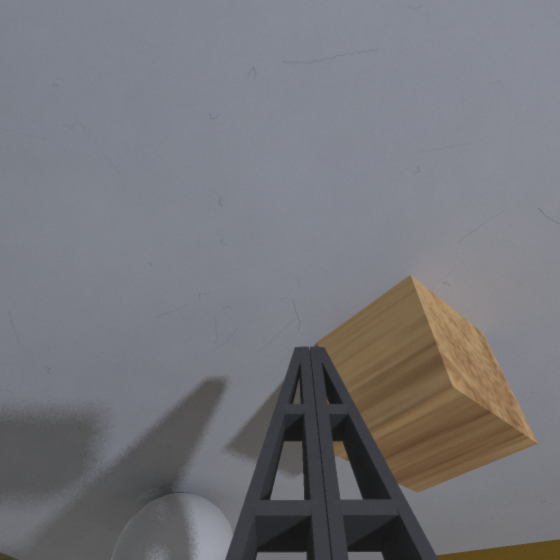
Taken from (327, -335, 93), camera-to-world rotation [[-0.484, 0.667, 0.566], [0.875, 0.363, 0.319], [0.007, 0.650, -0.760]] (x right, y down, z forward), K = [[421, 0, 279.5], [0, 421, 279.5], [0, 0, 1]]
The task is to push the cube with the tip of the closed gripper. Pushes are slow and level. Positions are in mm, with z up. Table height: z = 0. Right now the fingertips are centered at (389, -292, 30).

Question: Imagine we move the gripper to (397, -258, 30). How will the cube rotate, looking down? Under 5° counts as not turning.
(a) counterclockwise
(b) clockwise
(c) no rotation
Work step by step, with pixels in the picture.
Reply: The push goes from (309, 353) to (405, 408).
In the picture, it goes mostly right.
The center of mass is at (414, 386). Projected to the push's height, it's at (423, 419).
The push's line passes through the center of mass.
Pushing right, through the center of mass, slides it with almost no turn.
Answer: c
